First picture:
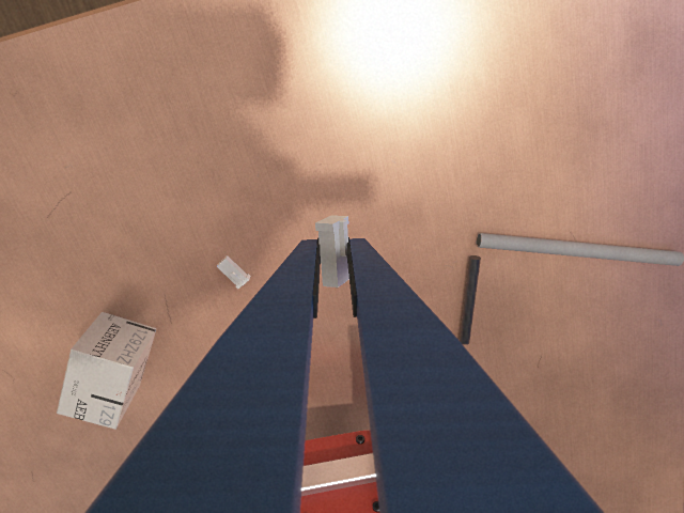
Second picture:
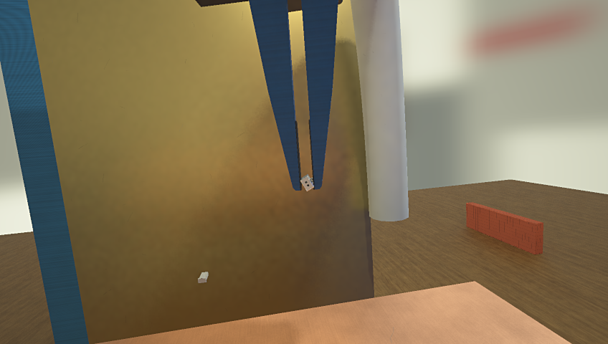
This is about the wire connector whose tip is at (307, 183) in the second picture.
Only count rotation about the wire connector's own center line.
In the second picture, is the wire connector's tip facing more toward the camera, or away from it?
toward
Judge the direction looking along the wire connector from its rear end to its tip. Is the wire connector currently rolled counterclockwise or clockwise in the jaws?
clockwise
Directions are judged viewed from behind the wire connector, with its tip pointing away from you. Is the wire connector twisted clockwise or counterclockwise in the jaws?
clockwise
